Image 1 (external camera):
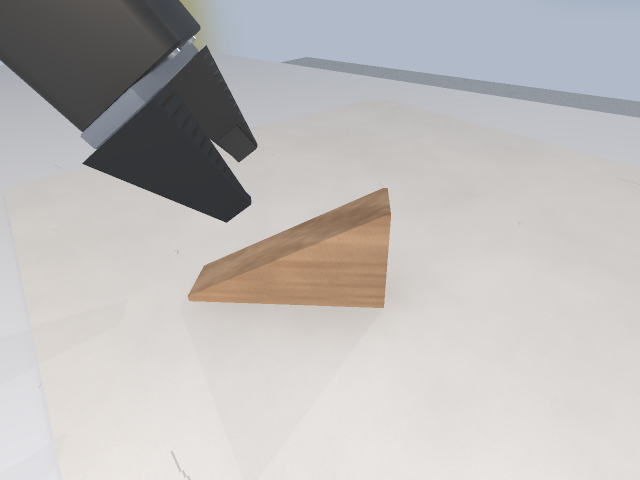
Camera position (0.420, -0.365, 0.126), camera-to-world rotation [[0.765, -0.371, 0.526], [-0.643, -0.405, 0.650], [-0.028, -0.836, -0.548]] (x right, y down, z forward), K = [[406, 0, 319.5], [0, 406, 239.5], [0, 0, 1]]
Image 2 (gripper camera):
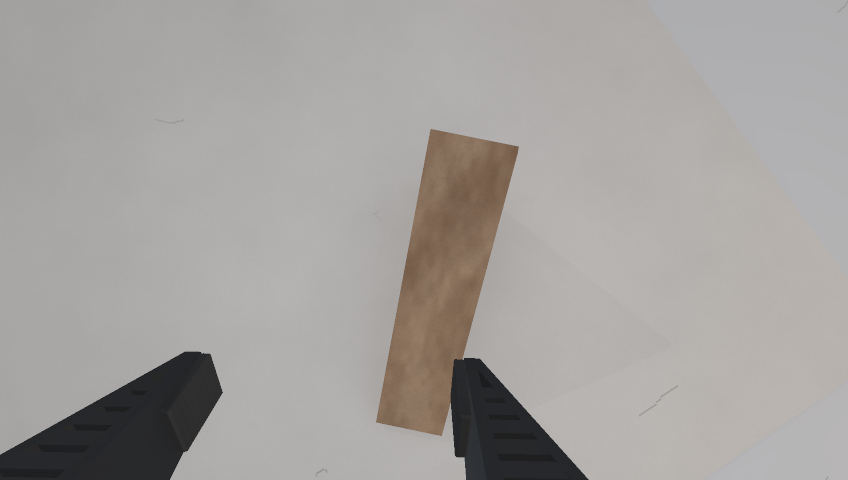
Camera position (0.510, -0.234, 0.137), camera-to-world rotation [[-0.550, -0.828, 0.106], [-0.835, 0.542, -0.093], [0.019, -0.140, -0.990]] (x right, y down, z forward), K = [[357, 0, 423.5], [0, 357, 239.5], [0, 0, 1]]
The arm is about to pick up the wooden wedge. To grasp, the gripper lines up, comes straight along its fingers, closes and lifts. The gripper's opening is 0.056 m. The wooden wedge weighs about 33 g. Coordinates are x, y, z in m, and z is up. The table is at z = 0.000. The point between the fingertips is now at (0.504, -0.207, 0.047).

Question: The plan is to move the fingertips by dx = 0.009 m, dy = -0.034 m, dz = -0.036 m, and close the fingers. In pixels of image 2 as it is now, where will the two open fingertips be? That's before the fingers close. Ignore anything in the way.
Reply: (349, 271) and (508, 276)

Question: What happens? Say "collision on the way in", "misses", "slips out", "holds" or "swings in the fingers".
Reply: holds

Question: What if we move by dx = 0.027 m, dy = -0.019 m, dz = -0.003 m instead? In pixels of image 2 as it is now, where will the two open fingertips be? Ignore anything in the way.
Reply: (236, 237) and (452, 243)

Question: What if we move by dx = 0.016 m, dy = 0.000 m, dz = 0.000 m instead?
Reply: (186, 316) and (416, 322)
